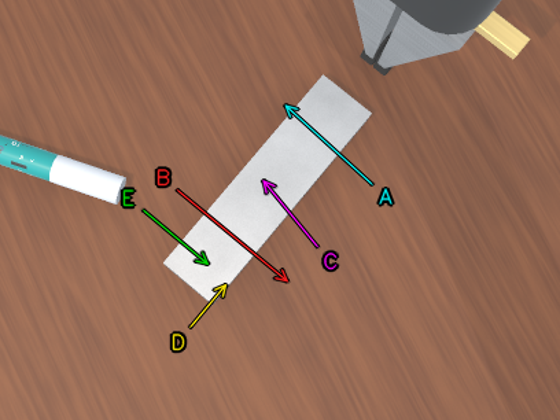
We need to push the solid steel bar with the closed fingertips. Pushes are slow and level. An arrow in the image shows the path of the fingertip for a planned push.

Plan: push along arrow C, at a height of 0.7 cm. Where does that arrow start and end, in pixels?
From (317, 246) to (263, 181)

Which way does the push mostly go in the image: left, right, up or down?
up

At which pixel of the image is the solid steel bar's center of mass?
(268, 189)

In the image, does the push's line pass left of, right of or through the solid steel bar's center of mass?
Through it

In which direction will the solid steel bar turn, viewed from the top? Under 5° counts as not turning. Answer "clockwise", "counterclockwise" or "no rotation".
no rotation
